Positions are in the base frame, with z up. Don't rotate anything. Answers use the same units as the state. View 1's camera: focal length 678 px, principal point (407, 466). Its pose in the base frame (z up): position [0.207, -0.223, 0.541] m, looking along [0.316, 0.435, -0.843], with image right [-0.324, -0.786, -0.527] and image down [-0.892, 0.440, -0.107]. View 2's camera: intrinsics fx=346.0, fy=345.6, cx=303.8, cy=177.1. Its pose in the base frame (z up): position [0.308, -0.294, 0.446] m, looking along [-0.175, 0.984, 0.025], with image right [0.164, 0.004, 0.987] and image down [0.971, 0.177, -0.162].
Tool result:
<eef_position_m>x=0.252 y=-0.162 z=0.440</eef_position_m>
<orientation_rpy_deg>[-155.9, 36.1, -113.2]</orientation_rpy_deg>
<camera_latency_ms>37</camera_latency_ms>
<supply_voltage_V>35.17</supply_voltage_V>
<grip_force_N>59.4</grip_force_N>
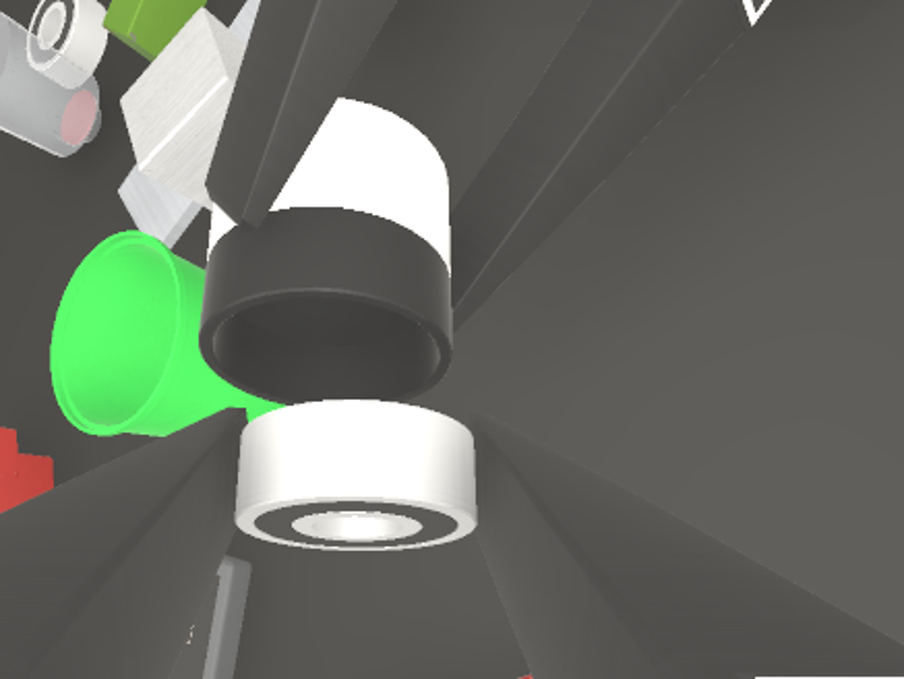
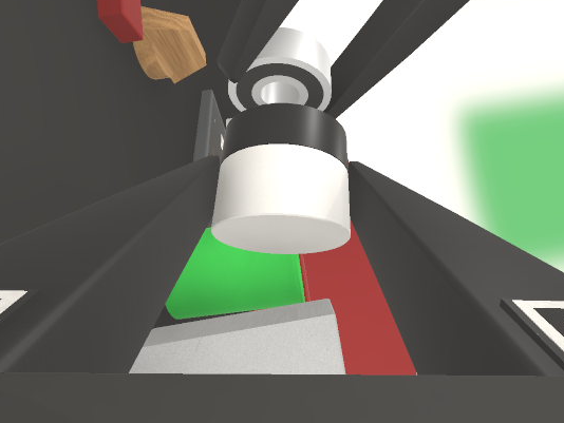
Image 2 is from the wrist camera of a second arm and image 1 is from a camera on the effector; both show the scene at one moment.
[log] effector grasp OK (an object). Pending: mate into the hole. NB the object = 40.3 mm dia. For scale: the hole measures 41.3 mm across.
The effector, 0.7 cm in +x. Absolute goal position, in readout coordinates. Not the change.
x=0.259 y=-0.162 z=0.440
